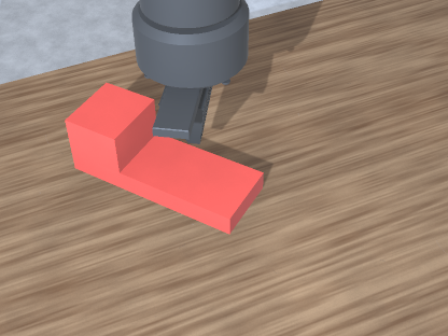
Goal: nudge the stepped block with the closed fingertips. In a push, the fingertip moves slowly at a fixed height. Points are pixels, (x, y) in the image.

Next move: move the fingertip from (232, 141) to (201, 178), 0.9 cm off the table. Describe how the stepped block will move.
It slides, and turns clockwise by about 25° (seen from above).
